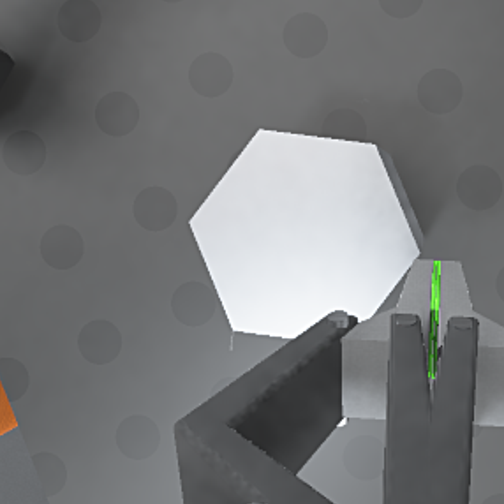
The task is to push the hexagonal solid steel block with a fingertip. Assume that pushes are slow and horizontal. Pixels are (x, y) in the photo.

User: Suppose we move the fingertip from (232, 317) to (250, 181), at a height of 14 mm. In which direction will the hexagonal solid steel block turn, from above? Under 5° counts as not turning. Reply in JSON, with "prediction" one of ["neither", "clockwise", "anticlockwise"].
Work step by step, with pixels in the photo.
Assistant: In the photo, it goes mostly up.
The center of mass is at (321, 231). Projected to the push's height, it's at (325, 229).
The push's line passes left of the center of mass.
Pushing up, left of the center of mass, turns it clockwise.
Answer: {"prediction": "clockwise"}
